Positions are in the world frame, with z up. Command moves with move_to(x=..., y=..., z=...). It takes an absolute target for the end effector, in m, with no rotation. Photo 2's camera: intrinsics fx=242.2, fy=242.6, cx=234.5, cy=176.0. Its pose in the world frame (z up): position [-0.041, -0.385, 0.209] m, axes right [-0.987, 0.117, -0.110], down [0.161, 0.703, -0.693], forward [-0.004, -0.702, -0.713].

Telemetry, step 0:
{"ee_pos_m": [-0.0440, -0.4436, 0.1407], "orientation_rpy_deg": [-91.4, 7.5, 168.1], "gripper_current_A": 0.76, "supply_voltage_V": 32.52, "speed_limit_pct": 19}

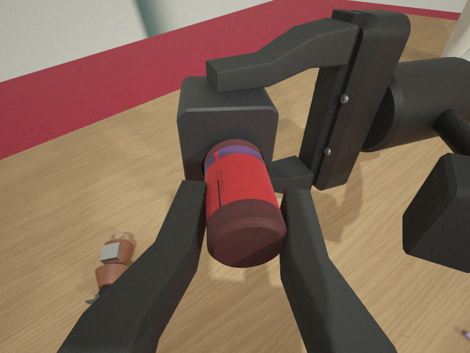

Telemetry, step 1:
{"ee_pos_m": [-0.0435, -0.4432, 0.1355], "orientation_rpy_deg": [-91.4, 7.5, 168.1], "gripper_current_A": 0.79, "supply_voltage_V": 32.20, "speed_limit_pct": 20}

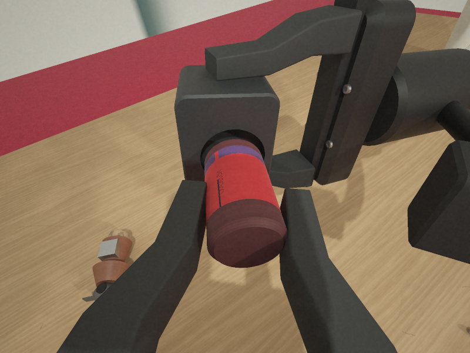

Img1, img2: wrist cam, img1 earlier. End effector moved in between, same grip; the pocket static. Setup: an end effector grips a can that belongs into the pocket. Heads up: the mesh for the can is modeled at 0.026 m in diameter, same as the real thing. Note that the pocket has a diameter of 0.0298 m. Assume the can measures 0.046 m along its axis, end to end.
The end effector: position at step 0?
[-0.0440, -0.4436, 0.1407]
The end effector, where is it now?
[-0.0435, -0.4432, 0.1355]
